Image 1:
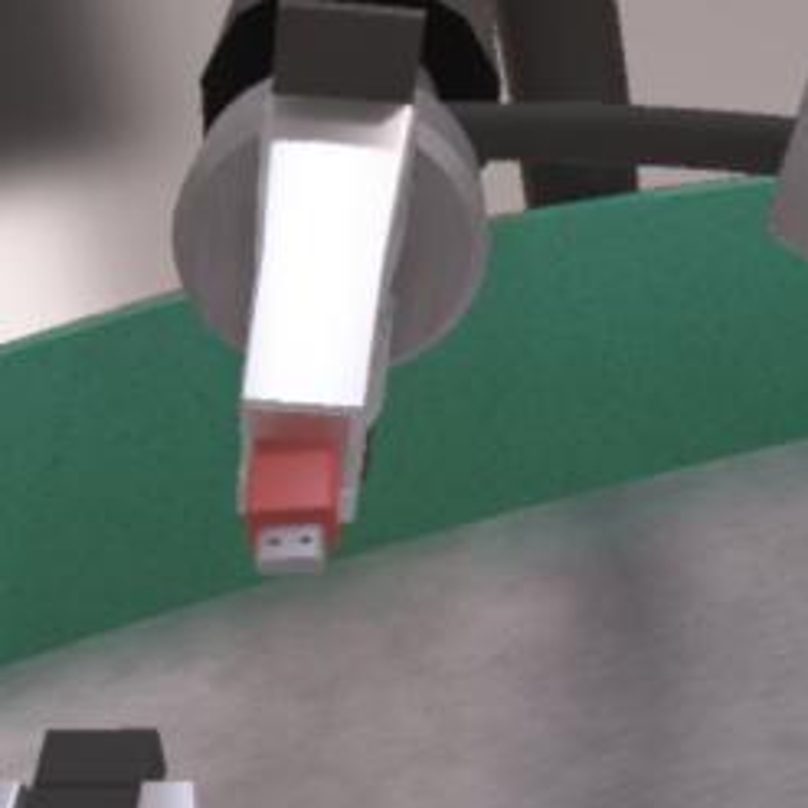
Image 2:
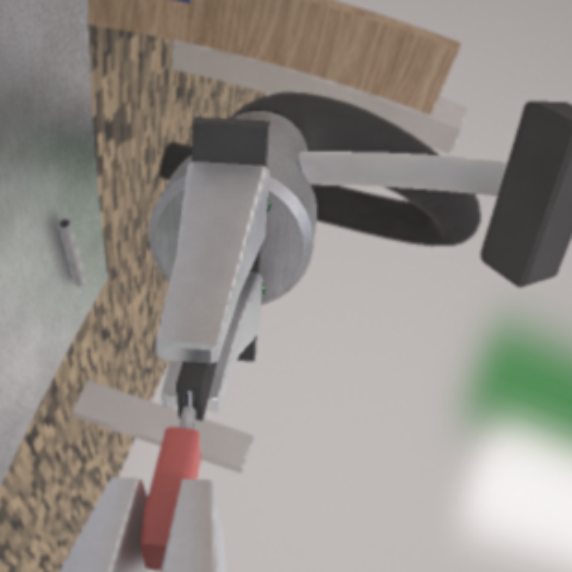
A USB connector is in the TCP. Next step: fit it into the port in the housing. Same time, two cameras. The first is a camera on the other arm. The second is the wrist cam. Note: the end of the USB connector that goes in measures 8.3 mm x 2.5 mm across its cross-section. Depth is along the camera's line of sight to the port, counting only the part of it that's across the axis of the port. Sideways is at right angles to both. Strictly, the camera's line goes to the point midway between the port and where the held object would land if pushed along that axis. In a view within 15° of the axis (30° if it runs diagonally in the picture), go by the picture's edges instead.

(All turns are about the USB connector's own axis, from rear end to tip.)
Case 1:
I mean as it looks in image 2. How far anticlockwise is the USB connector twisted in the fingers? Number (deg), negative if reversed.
-8

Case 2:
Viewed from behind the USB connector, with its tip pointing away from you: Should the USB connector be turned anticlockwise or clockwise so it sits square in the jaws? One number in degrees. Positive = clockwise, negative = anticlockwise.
-8

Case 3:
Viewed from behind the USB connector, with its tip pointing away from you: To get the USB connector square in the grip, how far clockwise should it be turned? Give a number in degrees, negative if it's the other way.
-8

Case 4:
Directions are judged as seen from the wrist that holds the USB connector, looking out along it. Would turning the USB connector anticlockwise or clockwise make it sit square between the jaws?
anticlockwise
